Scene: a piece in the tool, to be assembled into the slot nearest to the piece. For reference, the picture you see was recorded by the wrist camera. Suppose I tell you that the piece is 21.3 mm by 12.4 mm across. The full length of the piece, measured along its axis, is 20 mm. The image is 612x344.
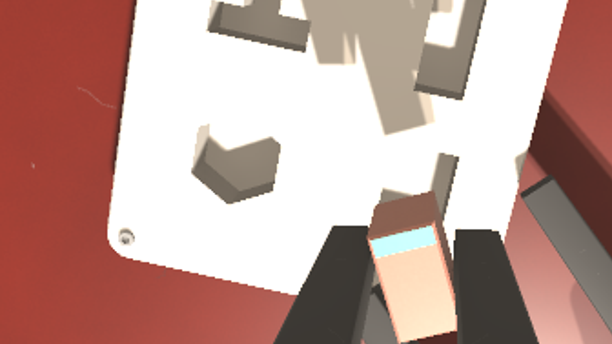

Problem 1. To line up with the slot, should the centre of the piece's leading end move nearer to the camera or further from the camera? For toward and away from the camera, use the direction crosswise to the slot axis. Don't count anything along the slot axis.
Nearer

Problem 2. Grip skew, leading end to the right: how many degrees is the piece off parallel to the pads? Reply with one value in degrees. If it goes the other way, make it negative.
0.0

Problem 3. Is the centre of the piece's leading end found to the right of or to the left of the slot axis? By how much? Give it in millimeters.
Right, 1.5 mm

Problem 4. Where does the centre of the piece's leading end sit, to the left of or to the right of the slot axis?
Right

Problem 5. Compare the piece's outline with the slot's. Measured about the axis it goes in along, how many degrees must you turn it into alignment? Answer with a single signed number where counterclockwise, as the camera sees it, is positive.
-27.6 degrees

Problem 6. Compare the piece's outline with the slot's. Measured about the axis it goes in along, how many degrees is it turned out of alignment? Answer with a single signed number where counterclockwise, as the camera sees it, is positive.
+27.6 degrees

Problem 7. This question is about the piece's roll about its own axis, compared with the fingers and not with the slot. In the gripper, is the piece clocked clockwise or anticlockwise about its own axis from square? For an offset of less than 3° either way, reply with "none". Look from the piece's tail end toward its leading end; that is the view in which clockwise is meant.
Anticlockwise

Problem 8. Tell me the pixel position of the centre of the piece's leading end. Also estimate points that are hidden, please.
[418, 244]

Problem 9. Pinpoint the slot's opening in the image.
[414, 198]

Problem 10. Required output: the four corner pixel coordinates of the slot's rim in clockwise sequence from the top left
[392, 141], [459, 156], [435, 254], [370, 239]

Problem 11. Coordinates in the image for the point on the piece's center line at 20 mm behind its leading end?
[415, 284]

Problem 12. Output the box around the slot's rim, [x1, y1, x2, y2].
[370, 141, 459, 254]

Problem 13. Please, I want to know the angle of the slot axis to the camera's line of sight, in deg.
17.3°

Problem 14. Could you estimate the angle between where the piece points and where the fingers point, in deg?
0.0°

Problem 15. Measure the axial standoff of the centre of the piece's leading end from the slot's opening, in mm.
28.6 mm

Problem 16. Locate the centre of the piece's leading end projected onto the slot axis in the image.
[410, 240]

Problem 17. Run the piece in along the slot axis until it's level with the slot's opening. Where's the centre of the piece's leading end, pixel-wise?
[420, 202]
